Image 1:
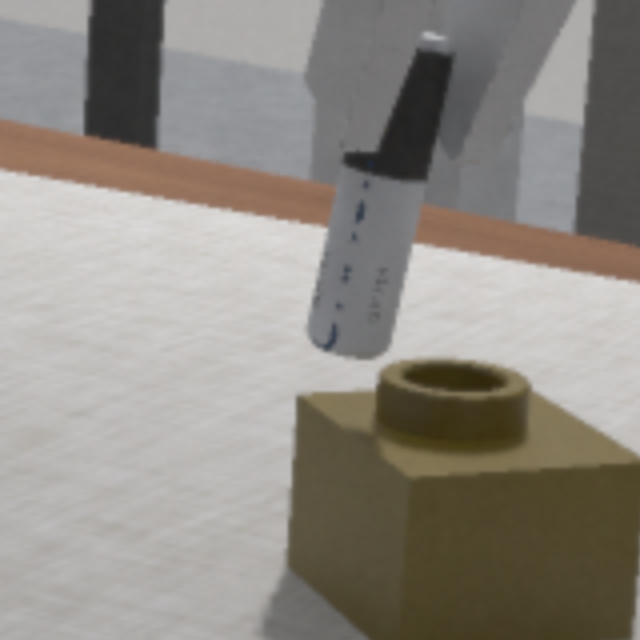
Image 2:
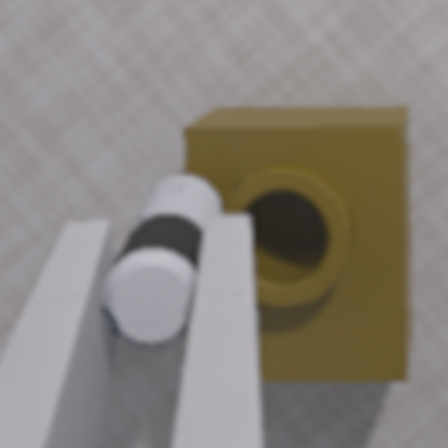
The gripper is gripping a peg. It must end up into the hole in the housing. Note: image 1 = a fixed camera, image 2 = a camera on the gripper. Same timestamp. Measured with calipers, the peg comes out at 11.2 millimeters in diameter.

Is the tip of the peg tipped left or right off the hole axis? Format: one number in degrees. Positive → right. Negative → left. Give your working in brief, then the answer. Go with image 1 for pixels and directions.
Tip at (345, 350)
30 mm back along its center line: (394, 128)
If it were straight, that would be at (361, 125)
The difference has a component of 32.9 px right
At about 7.8 px/mm, that's 32.9 / 7.8 = 4.2 mm
Its tail end leans asin(4.2 / 30) = 8° that way, so its tip points left
So: -8
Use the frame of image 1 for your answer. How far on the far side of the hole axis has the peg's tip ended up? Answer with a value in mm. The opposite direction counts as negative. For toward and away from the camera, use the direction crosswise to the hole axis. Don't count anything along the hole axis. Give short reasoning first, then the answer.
Image 1: tip at (345, 350), hole at (455, 377)
Image 2: tip at (183, 211), hole at (281, 239)
Let g be the gap along the axis, d the offset away from image 1's camera, and s the offset to the right in image 1
s ≈ -14.6 mm
In image 1 it looks 2.5 mm out along the axis: 0.97 g + 0.26 d + 0.01 s = 2.5
In image 2 it looks 4.3 mm out along the axis: 0.27 g - 0.95 d - 0.15 s = 4.3
Solving: g = 3.1 mm, d = -1.3 mm
So: -1.3
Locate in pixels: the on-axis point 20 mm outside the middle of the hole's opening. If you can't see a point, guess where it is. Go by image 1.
(466, 230)
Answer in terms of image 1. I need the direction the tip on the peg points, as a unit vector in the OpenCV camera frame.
[-0.23, 0.96, 0.16]
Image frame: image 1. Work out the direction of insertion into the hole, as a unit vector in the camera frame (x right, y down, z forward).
[-0.10, 0.97, 0.21]
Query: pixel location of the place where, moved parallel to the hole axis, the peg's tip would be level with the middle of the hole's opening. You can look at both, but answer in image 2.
(188, 207)
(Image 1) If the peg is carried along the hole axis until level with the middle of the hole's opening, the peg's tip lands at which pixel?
(343, 372)
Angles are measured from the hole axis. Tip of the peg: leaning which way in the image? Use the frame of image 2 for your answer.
Left
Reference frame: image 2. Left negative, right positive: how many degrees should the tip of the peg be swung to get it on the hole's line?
8°
